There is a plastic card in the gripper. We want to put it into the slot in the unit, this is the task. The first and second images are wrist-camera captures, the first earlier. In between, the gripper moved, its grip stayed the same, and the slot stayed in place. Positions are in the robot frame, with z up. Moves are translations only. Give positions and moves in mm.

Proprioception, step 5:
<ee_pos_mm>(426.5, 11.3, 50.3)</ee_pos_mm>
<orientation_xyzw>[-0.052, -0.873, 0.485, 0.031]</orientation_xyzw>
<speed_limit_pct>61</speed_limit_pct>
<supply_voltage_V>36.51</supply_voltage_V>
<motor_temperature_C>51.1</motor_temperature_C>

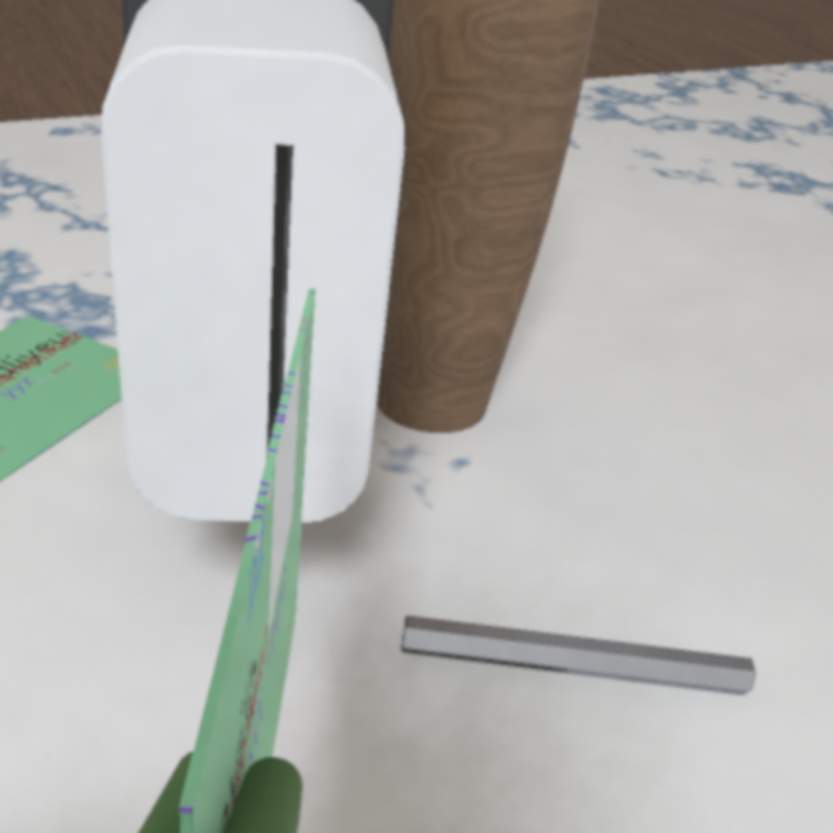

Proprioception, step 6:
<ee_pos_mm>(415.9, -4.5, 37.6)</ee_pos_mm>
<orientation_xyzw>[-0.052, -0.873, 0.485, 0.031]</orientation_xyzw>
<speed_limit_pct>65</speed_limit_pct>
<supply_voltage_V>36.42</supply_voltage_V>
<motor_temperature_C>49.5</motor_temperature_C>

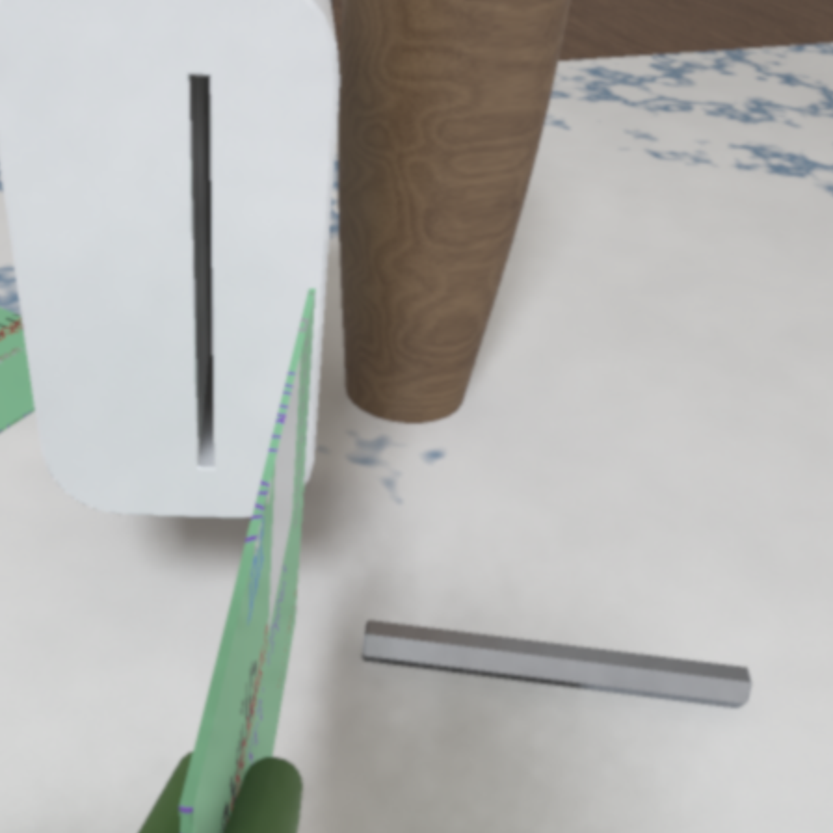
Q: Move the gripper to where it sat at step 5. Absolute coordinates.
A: (426.5, 11.3, 50.3)
